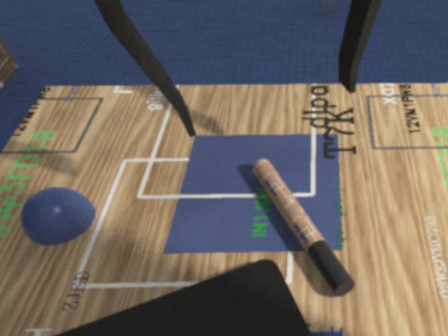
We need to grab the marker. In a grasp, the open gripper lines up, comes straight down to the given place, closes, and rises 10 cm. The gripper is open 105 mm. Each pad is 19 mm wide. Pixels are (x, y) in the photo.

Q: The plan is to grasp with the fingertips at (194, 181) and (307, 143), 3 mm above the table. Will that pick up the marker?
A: No
